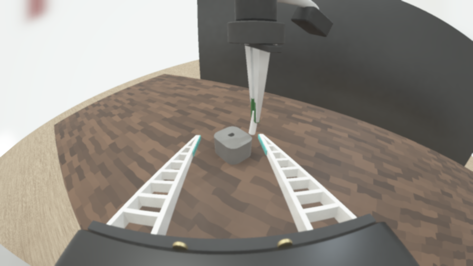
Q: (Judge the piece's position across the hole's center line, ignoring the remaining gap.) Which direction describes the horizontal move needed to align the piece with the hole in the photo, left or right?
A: Left
